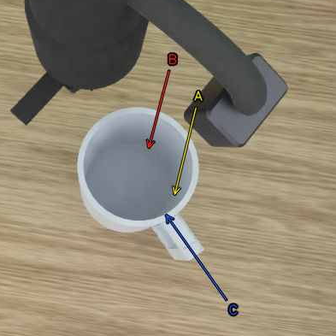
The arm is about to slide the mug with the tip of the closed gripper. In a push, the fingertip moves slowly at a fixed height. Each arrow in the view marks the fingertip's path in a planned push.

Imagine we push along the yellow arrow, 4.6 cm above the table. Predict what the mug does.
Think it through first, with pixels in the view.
The push goes from (195, 107) to (174, 194).
In the view, it goes mostly down.
The center of mass is at (136, 185).
The push's line passes right of the center of mass.
Pushing down, right of the center of mass, turns it clockwise.
Answer: It slides, and turns clockwise by about 30° (seen from above).
